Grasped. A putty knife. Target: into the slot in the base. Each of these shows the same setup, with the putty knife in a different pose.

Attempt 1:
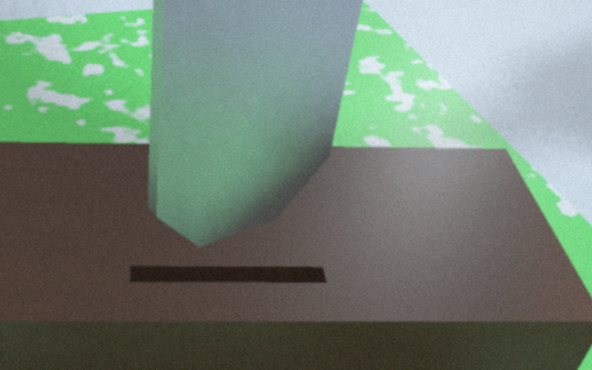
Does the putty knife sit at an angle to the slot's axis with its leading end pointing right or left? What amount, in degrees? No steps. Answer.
0°
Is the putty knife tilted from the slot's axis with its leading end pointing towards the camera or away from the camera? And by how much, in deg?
Away, 1°
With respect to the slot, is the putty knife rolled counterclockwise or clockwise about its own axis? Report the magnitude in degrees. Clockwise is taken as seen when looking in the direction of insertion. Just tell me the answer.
Counterclockwise, 30°
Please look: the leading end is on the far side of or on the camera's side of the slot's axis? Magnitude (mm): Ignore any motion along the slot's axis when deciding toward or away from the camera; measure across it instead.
Camera's side, 3 mm
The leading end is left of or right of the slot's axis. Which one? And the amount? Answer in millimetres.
Right, 1 mm
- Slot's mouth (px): (227, 274)

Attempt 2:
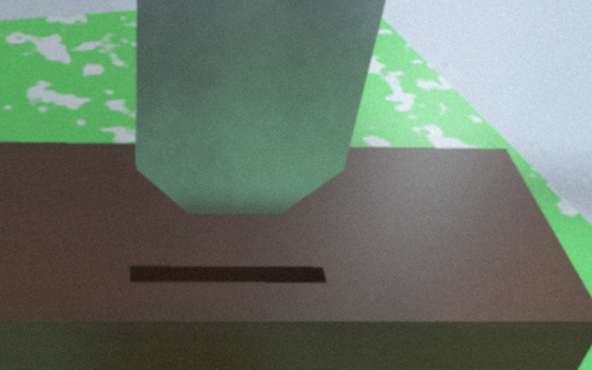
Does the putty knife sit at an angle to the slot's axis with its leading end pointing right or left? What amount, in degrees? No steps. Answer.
Left, 1°
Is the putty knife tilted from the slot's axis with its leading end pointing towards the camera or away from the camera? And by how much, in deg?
Away, 5°
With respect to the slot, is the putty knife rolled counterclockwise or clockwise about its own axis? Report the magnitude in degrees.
Counterclockwise, 1°
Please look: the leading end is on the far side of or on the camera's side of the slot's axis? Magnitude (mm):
Far side, 1 mm
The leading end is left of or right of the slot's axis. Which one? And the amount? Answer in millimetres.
0 mm
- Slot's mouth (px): (227, 274)
